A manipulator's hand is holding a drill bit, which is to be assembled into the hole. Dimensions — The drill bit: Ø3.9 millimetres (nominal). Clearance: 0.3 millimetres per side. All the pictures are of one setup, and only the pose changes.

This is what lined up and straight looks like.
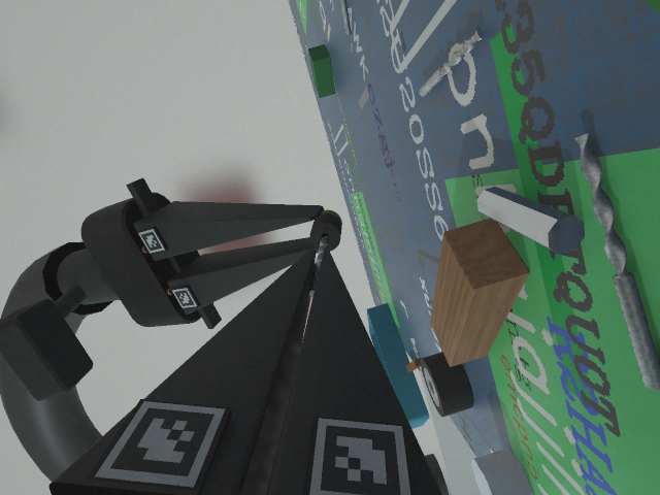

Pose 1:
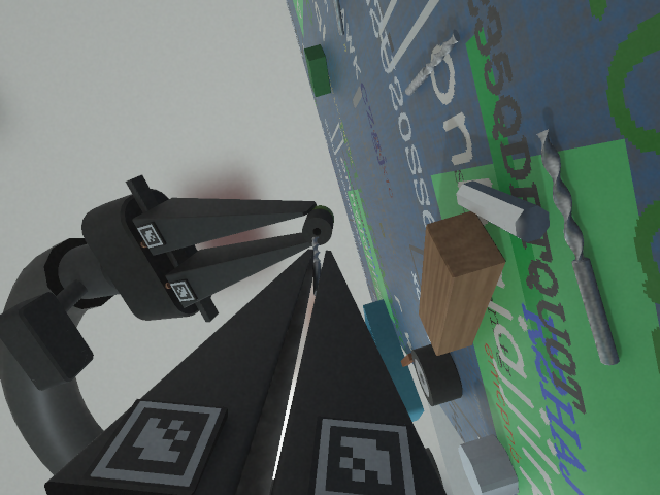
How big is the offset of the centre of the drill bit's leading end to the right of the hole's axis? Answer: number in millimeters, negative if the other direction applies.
0.0

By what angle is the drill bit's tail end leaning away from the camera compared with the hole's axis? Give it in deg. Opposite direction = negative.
-1.9

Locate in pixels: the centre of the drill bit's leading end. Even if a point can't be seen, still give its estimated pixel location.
(315, 238)

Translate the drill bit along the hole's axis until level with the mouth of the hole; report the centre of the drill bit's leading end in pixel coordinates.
(317, 231)

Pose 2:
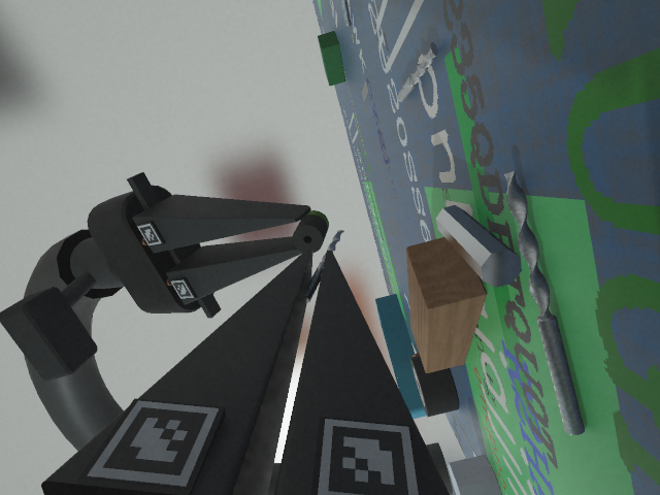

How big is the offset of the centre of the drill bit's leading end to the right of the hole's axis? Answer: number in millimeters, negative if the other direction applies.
14.5

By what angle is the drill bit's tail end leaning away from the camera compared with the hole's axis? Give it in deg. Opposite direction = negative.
6.8

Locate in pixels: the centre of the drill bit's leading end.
(340, 231)

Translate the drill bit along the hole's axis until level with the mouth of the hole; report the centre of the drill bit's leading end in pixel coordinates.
(340, 231)

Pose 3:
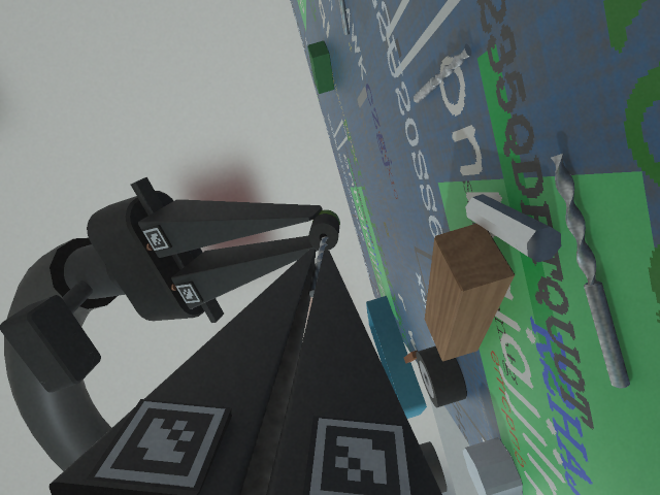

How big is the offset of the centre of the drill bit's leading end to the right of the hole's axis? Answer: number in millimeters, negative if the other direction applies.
0.9

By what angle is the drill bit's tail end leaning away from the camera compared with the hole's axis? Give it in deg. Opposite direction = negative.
-1.5

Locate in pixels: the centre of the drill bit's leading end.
(324, 238)

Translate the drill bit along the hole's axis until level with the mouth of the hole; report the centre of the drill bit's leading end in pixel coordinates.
(326, 232)

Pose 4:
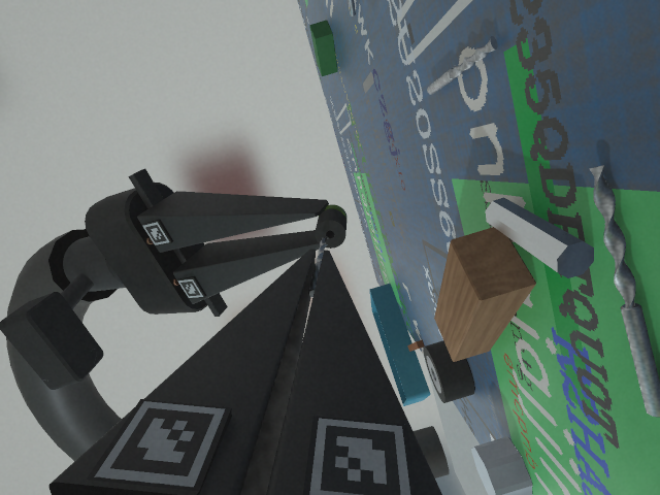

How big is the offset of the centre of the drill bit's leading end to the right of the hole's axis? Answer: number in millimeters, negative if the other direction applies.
-2.4

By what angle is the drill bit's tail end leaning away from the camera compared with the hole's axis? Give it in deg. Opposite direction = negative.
-4.3

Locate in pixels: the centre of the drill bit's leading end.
(324, 238)

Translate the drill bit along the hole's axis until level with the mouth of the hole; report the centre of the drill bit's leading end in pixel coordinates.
(325, 236)
